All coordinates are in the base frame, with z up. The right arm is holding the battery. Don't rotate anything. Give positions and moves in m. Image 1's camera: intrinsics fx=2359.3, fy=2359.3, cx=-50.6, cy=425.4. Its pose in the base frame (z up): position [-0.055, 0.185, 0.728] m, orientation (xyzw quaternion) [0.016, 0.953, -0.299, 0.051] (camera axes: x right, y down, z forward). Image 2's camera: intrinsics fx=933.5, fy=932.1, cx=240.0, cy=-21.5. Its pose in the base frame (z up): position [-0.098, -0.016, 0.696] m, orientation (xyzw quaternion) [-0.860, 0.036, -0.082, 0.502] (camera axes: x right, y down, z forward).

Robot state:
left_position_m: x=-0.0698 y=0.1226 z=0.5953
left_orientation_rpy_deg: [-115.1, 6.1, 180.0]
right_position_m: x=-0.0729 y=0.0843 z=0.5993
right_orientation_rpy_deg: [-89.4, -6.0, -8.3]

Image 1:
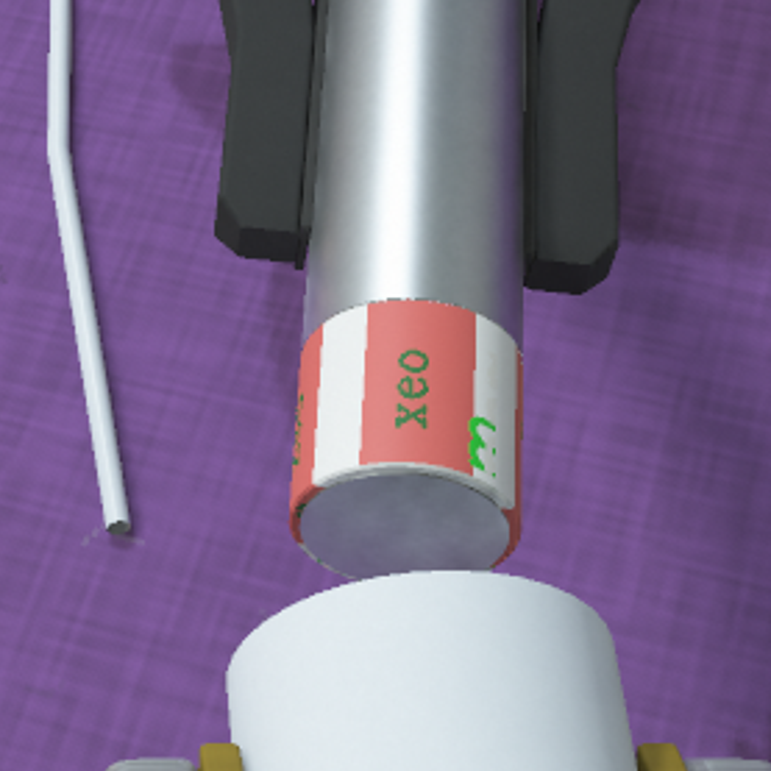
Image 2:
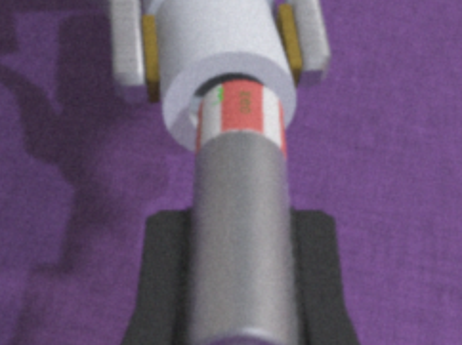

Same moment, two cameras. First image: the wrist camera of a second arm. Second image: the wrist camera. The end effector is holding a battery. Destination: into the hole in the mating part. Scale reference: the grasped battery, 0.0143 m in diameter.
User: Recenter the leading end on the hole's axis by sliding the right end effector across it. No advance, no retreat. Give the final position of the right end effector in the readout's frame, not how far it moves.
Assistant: x=-0.0732 y=0.0843 z=0.5951

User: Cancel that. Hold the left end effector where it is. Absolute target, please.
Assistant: x=-0.0698 y=0.1226 z=0.5953
